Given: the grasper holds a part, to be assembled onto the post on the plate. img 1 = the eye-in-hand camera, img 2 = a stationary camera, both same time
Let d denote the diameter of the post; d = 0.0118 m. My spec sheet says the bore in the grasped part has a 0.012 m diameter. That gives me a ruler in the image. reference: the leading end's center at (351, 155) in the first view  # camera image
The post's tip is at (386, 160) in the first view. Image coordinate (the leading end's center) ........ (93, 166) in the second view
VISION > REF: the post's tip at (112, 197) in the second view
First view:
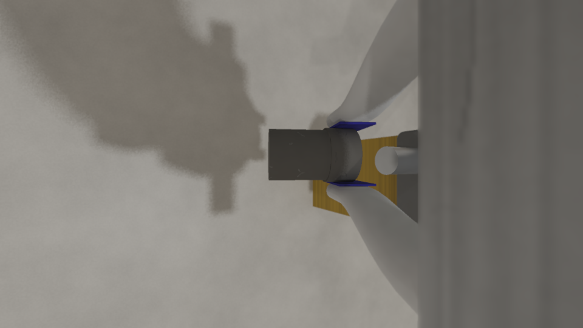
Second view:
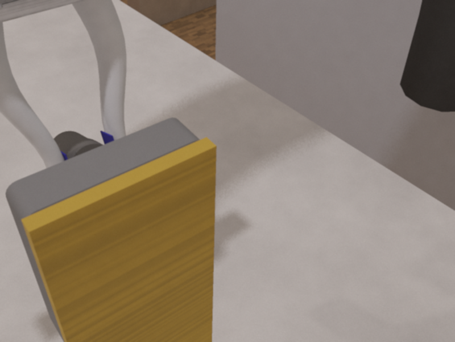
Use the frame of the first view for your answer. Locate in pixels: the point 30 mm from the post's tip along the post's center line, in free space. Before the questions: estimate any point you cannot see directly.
(327, 160)
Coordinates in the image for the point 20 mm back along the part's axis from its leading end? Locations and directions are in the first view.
(298, 154)
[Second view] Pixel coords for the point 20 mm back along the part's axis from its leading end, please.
(76, 155)
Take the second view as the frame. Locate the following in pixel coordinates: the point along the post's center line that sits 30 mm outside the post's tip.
(78, 156)
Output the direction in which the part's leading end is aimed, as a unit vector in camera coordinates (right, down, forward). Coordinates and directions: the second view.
[0.57, 0.25, -0.79]
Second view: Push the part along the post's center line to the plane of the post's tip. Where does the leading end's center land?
(116, 194)
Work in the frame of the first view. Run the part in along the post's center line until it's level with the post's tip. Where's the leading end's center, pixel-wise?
(387, 156)
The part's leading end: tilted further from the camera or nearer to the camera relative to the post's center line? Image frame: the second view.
Nearer
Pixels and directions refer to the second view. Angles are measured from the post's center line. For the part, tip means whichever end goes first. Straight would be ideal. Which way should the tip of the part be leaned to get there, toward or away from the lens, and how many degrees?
Away from the lens, 21°
